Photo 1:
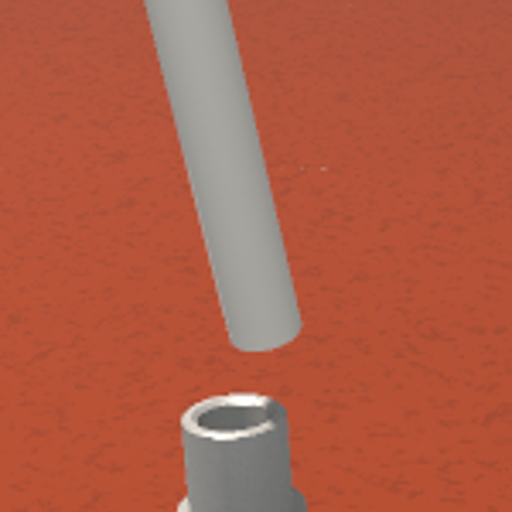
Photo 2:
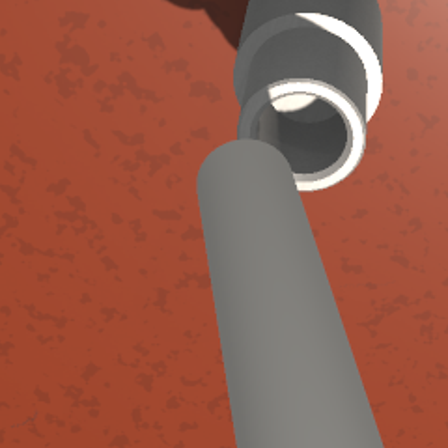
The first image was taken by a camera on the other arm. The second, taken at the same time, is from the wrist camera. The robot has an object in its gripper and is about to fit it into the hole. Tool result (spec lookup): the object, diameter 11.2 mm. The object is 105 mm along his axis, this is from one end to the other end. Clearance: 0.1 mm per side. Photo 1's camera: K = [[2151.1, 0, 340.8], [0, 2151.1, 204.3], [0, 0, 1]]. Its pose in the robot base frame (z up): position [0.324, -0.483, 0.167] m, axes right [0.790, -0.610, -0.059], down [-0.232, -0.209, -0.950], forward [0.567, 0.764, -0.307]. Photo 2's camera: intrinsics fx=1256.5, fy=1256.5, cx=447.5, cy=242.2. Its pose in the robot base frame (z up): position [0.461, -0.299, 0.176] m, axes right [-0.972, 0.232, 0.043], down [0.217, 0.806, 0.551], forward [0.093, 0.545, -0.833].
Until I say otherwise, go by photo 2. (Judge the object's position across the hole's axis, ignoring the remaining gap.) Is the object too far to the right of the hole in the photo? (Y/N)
N

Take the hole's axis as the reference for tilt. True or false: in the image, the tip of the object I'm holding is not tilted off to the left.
False

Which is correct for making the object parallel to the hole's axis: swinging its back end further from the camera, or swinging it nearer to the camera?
further
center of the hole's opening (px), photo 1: [233, 414]
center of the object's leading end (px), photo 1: [265, 330]
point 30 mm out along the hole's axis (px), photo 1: [218, 229]
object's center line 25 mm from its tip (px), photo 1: [231, 189]
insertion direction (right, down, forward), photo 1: [0.06, 0.95, 0.31]
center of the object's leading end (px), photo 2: [245, 183]
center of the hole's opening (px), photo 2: [301, 137]
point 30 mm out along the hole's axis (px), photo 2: [286, 274]
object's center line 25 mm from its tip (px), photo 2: [269, 282]
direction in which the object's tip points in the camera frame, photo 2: [-0.24, -0.43, 0.87]
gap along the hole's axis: 13 mm
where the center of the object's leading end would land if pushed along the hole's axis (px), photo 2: [254, 131]
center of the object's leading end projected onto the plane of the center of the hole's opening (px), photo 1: [271, 408]
